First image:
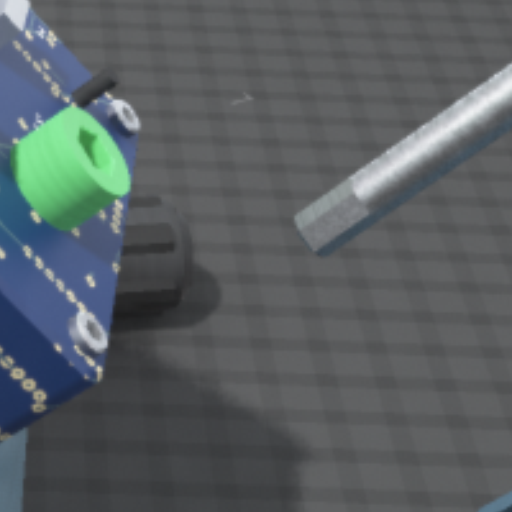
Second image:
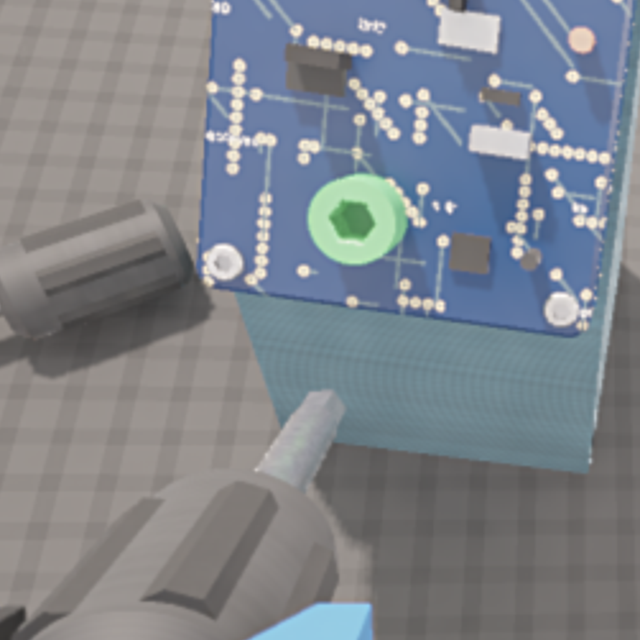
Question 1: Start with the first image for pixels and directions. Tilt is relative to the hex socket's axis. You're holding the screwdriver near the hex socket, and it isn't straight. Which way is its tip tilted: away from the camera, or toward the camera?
toward
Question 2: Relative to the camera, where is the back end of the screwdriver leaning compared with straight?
Away from the camera
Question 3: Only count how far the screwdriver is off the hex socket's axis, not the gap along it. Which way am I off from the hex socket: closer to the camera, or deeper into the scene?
Deeper into the scene.
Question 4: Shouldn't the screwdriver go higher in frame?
Yes
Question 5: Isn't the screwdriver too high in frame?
No
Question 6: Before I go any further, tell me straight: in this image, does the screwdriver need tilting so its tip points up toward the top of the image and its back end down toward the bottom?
Yes
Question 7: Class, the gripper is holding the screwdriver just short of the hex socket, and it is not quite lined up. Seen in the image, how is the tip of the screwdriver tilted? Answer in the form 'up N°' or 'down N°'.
down 2°
